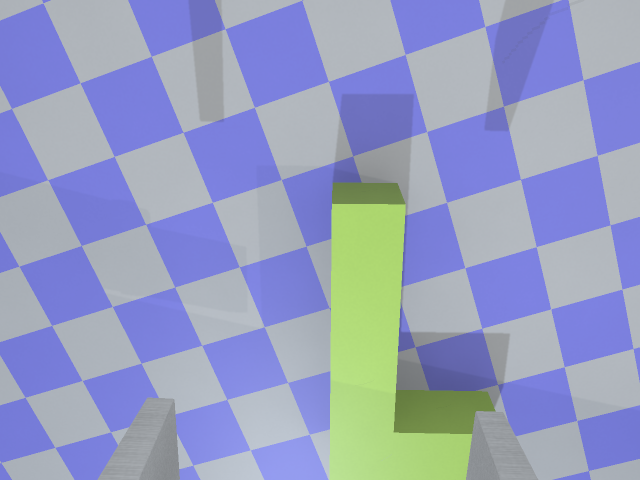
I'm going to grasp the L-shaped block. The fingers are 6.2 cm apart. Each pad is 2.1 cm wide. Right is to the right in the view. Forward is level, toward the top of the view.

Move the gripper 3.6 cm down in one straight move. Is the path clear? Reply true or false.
true

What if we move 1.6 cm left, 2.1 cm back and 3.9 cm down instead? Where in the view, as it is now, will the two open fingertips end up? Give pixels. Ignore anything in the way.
(162, 408) and (377, 417)
